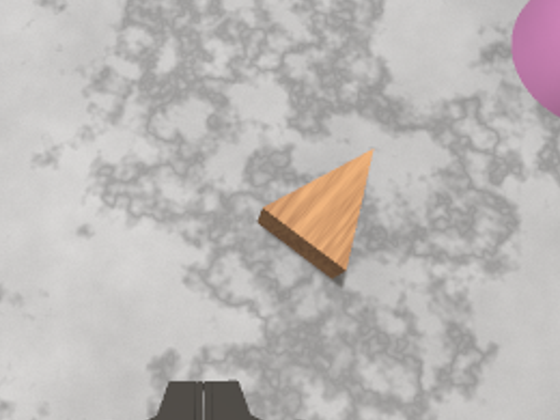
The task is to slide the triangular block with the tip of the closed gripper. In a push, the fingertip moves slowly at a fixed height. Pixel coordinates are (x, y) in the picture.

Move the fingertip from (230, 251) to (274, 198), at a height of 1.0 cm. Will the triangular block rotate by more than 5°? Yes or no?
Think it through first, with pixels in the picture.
In the picture, it goes mostly up.
The center of mass is at (321, 215).
The push's line passes left of the center of mass.
Pushing up, left of the center of mass, turns it clockwise.
Answer: Yes
